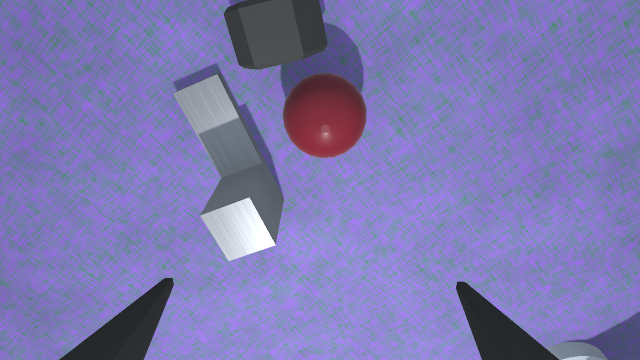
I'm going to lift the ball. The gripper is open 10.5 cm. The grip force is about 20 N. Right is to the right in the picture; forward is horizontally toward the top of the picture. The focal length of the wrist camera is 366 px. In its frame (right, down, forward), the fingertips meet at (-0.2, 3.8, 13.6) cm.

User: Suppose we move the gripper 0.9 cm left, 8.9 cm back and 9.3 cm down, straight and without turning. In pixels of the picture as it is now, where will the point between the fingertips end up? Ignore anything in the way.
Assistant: (304, 291)

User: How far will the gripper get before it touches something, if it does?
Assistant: All the way
